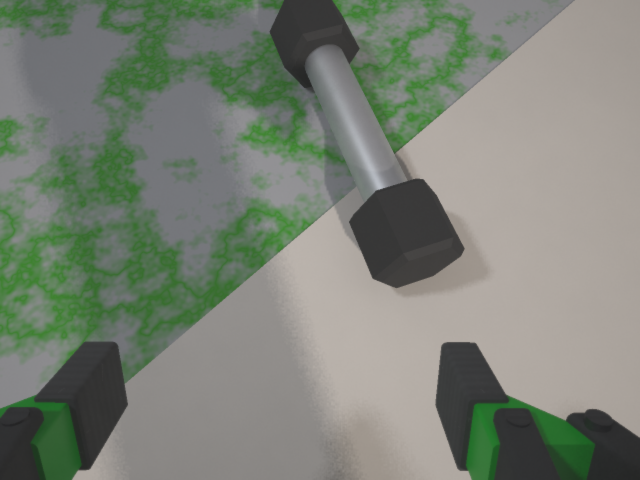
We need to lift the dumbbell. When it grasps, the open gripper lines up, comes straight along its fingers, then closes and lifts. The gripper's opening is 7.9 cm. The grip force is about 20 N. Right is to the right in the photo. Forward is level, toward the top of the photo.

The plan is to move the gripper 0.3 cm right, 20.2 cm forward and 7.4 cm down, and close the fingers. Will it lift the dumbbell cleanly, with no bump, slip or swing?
No

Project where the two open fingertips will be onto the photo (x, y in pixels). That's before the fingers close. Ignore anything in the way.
(241, 40) and (376, 40)

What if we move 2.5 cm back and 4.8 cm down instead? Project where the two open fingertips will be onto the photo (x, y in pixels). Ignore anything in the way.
(167, 478) and (411, 478)

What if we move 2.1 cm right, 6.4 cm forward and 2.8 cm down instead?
(241, 207) and (457, 207)

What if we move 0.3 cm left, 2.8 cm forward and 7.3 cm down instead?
(196, 335) and (383, 335)

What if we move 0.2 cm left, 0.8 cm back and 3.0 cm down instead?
(150, 419) and (411, 419)

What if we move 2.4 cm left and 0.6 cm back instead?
(20, 399) and (341, 399)

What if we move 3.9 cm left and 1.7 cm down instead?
(9, 384) and (286, 385)

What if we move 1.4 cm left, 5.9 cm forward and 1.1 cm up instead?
(98, 156) and (375, 156)
